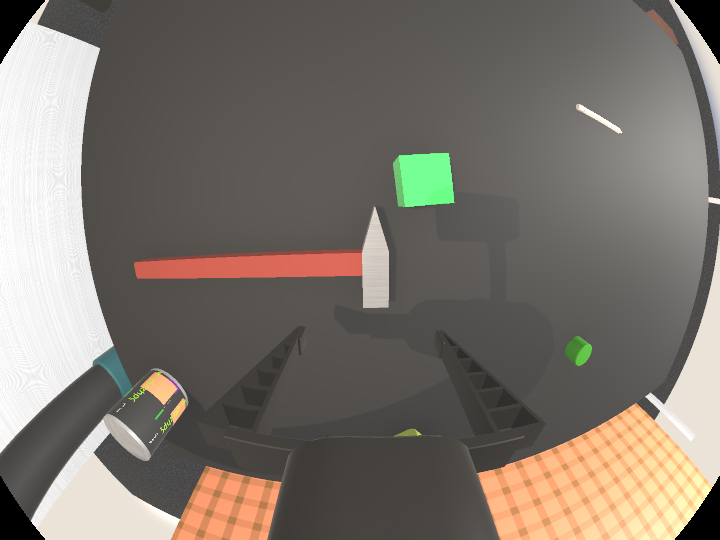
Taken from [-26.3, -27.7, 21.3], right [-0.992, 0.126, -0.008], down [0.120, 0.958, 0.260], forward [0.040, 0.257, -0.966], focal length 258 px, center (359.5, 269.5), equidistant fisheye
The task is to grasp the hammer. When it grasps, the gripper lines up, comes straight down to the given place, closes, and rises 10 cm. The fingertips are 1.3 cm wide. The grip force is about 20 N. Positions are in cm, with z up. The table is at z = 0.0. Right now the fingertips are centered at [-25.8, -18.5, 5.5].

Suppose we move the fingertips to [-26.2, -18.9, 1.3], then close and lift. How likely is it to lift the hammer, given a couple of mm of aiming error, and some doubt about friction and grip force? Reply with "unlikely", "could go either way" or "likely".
could go either way

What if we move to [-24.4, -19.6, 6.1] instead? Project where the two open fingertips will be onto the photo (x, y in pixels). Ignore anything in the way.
[282, 326] and [417, 331]
